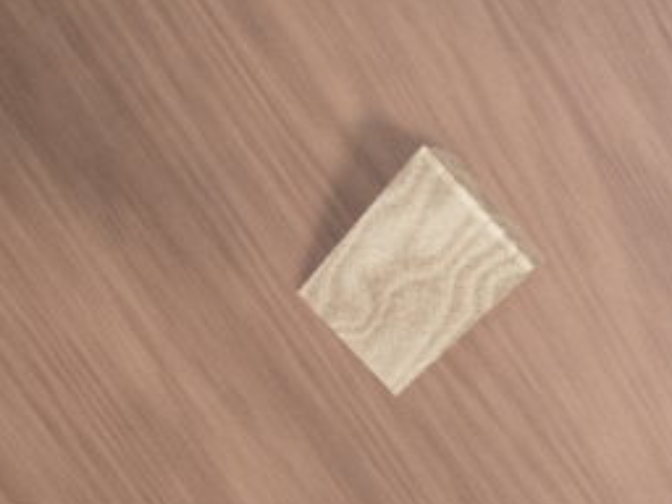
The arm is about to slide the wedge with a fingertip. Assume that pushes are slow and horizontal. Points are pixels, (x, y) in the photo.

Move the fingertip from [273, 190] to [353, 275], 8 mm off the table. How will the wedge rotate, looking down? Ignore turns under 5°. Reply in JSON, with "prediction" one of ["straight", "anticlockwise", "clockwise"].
{"prediction": "anticlockwise"}
